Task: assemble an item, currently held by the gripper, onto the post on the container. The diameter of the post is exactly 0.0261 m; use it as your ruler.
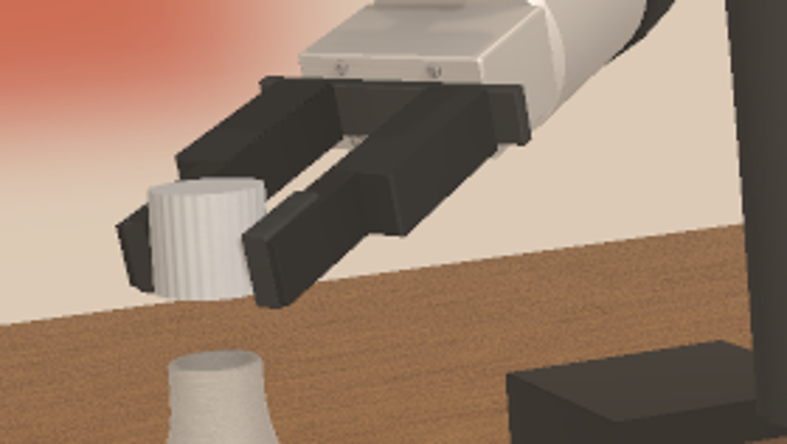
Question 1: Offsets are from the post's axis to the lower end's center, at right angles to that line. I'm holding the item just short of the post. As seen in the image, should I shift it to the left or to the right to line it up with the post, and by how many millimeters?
To the left, 1.3 mm
